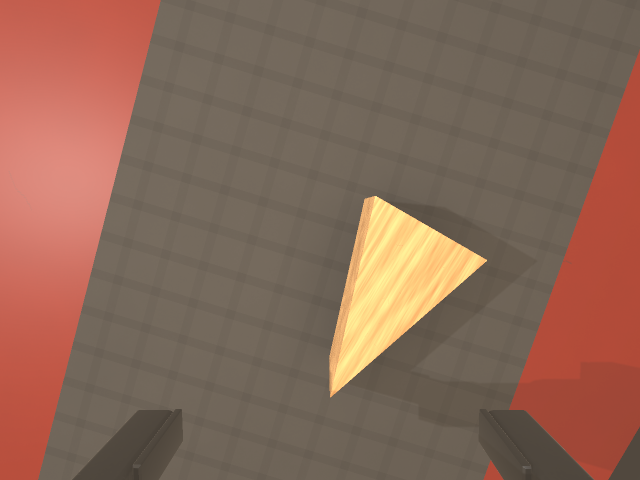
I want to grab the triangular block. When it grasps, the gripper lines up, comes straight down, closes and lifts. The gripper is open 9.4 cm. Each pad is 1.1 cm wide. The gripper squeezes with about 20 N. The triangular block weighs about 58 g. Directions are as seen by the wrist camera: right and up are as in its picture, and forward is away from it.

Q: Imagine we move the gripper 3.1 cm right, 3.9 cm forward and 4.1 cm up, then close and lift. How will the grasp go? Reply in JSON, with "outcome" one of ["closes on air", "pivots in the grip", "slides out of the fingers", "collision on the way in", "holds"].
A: {"outcome": "holds"}

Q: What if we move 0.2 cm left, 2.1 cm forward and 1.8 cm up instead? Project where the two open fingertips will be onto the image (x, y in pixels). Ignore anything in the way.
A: (197, 349) and (448, 348)
